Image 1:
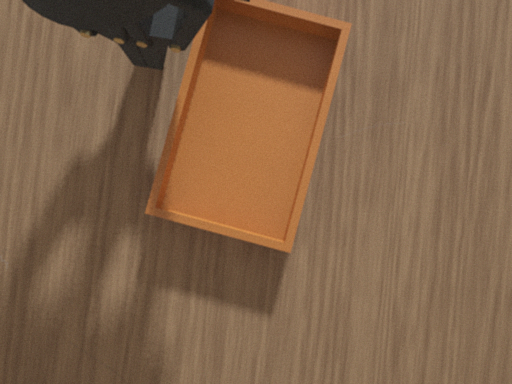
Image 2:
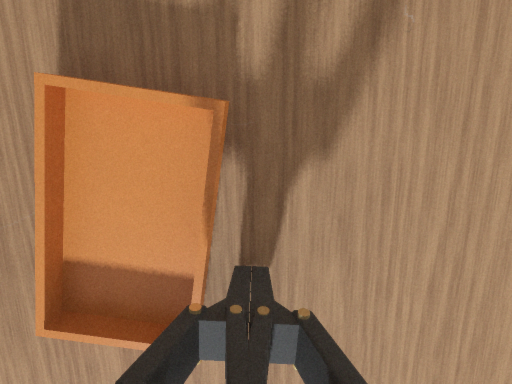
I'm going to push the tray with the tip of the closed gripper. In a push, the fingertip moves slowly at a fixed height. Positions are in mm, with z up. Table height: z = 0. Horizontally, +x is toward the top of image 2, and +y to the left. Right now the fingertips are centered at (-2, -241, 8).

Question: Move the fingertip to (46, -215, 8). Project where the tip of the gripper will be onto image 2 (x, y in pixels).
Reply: (191, 184)

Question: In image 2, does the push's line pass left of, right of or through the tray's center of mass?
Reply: Right of it

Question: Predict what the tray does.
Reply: It slides, and turns counterclockwise by about 15° (seen from above).

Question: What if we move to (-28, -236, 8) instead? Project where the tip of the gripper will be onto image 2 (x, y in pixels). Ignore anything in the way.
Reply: (240, 331)

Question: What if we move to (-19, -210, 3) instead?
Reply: (189, 309)
